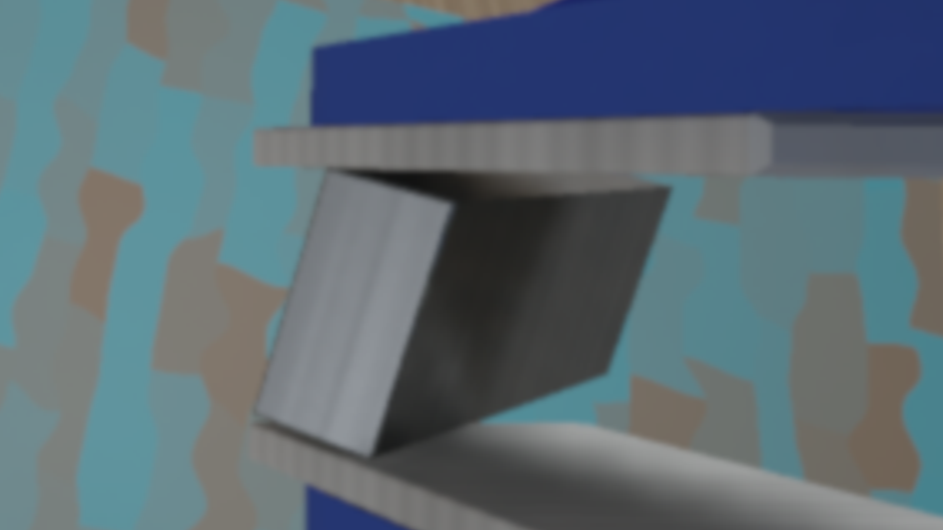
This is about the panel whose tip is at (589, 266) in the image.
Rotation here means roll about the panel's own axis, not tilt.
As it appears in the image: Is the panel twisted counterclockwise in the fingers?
no
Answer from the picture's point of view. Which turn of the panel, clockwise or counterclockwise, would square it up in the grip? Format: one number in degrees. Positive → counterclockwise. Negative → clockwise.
+15
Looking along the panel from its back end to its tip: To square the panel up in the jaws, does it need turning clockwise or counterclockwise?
counterclockwise
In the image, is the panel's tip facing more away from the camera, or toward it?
away
